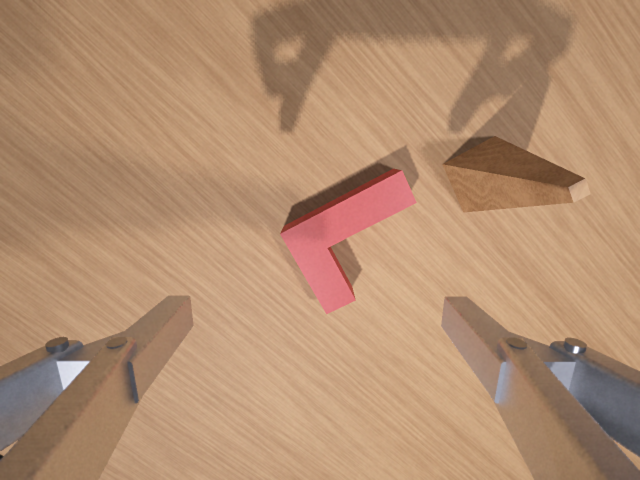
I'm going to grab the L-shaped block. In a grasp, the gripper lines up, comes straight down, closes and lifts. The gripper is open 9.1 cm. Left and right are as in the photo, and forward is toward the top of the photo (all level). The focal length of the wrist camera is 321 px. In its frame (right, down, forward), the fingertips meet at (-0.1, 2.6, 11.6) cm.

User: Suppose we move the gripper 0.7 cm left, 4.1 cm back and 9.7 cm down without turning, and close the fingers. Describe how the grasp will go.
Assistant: It's held firmly, and lifts cleanly.
